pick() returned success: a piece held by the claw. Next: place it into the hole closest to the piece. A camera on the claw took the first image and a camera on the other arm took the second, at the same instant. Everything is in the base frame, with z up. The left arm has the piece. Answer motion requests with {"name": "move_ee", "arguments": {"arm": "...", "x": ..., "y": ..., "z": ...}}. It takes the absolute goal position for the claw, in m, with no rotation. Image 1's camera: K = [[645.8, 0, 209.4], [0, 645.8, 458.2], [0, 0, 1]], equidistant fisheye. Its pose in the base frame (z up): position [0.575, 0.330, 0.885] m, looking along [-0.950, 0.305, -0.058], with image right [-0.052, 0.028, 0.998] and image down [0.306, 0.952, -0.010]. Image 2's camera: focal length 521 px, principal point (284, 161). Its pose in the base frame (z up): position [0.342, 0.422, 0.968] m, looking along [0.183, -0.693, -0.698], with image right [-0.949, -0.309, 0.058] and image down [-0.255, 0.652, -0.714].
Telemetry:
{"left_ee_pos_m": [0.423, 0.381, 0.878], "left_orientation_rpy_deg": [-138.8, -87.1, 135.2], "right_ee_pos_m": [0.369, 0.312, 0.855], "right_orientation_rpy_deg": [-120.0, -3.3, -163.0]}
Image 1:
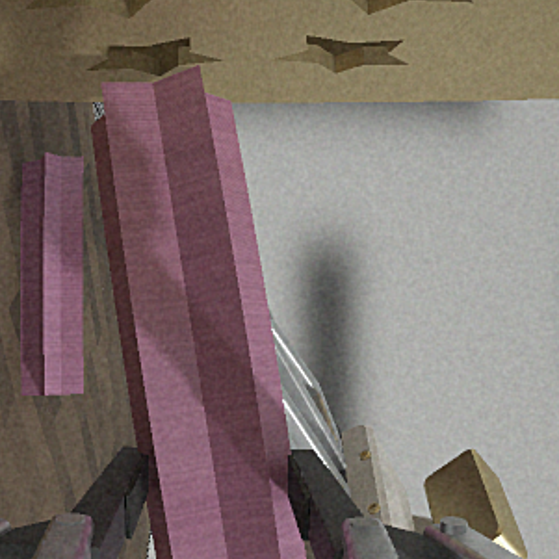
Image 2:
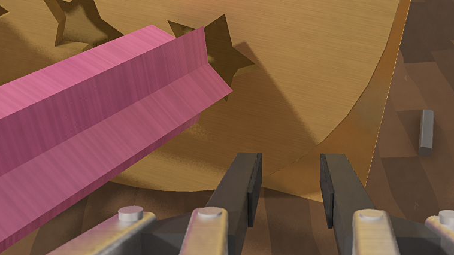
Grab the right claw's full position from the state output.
[0.369, 0.312, 0.855]
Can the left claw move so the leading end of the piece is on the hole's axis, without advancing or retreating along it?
{"name": "move_ee", "arguments": {"arm": "left", "x": 0.420, "y": 0.381, "z": 0.876}}
